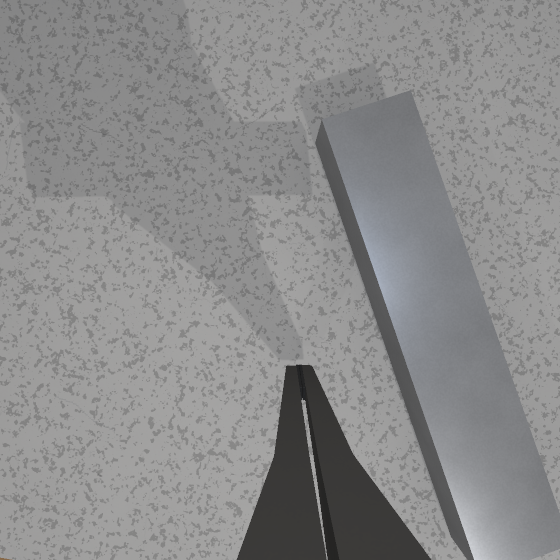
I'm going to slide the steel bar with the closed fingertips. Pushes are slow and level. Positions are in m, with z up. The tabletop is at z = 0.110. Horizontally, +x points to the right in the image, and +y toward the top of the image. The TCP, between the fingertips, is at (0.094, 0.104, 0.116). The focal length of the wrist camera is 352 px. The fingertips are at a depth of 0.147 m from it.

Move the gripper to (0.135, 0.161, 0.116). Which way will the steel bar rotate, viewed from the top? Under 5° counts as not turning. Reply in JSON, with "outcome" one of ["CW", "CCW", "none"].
{"outcome": "CW"}
